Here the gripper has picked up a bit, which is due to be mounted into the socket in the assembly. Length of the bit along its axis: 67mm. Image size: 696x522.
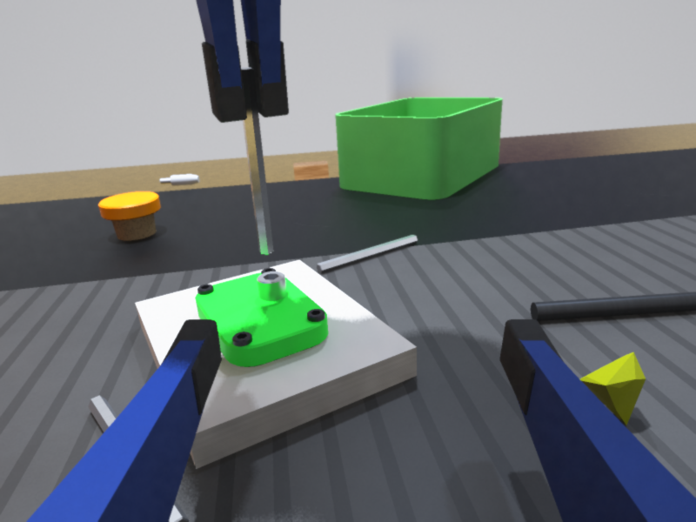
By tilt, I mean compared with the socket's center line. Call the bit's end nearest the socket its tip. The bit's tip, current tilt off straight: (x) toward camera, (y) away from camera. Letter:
y
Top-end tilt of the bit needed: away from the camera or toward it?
The top end needs tilting 7° away from the camera.
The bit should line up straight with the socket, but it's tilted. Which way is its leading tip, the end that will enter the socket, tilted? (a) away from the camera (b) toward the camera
a
